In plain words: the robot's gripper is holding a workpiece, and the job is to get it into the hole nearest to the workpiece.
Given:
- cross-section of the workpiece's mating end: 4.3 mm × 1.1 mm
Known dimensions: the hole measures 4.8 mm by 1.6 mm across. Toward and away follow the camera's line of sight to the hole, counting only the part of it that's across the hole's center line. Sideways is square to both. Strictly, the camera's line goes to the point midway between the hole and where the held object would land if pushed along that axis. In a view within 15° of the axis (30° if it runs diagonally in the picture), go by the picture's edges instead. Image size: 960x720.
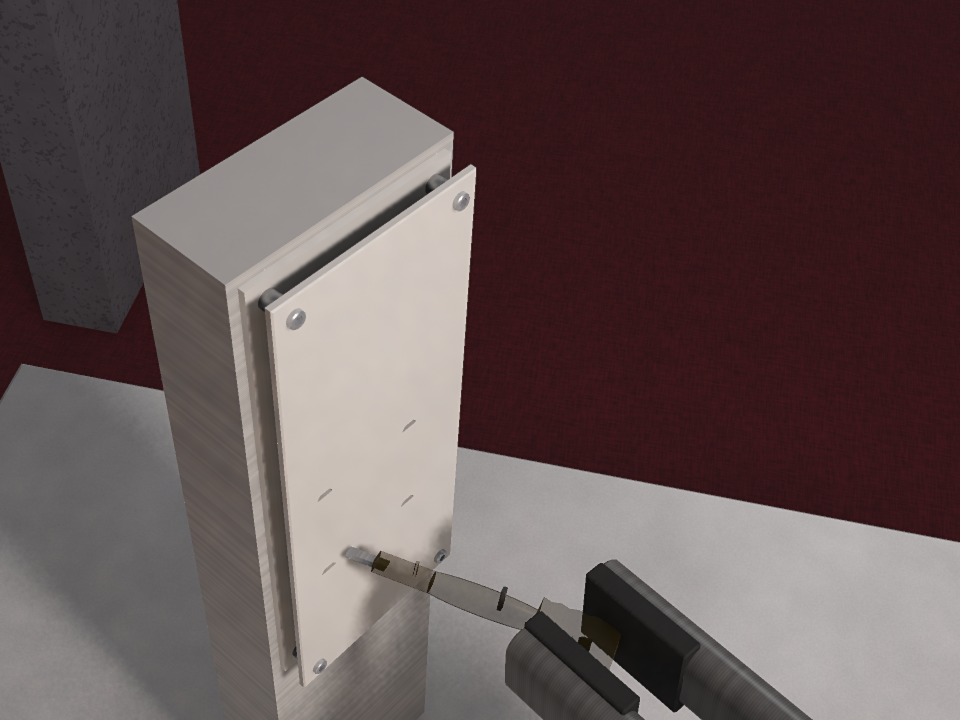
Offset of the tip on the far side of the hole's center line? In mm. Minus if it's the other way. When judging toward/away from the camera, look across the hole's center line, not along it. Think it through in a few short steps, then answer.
Tip at (348, 550), hole at (328, 567)
Gap along the axis ≈ 1.1 mm
Pushed straight in, it lands at (345, 548)
Its miss has a component of 0.3 px farther from the camera
Scale that way ≈ 1.62 px/mm
Offset = 0.3 / 1.62 = 0.2 mm
So: 0.2

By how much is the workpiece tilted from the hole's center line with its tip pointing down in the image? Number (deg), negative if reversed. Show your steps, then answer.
Tip at (348, 550)
50 mm back along its center line: (535, 621)
If it were straight, that would be at (499, 673)
The difference has a component of 64.0 px up in the image
At about 4.22 px/mm, that's 64.0 / 4.22 = 15.2 mm
Its tail end leans asin(15.2 / 50) = 18° that way, so its tip points down in the image
So: 18

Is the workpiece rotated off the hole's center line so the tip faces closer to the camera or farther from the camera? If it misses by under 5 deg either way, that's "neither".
closer

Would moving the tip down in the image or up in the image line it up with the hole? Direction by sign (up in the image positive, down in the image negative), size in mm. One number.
-6.3
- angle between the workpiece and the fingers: 27 deg
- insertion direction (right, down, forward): [-0.75, -0.52, 0.41]
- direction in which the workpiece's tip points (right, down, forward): [-0.93, -0.32, 0.19]
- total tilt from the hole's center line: 20 deg
